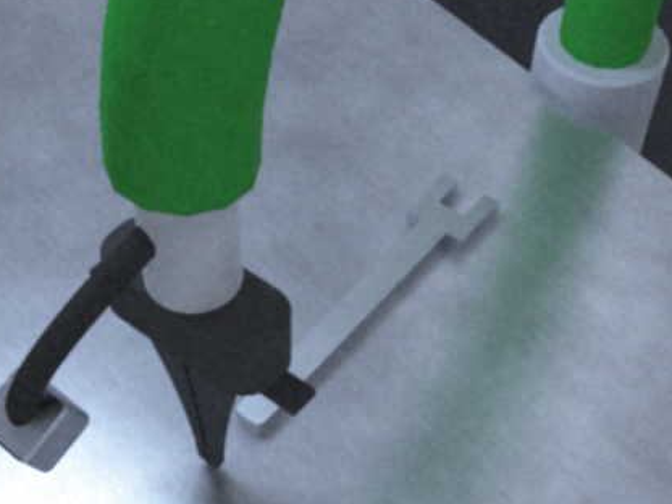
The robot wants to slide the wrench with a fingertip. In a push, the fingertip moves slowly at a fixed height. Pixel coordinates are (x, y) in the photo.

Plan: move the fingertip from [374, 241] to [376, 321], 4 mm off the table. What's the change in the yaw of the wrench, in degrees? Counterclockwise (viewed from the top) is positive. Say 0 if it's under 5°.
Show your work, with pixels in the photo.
In the photo, it goes mostly down.
The center of mass is at [377, 289].
The push's line passes through the center of mass.
Pushing down, through the center of mass, slides it with almost no turn.
Answer: 0
